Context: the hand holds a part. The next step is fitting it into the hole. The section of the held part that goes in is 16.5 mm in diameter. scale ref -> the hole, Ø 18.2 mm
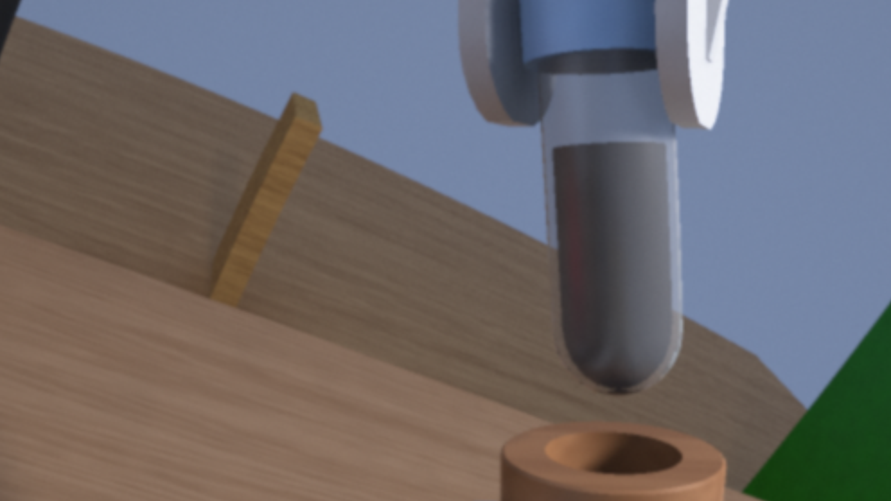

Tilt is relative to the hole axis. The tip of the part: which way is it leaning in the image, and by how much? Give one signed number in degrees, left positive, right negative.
-5°
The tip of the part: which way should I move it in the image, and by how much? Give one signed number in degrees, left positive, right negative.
5°
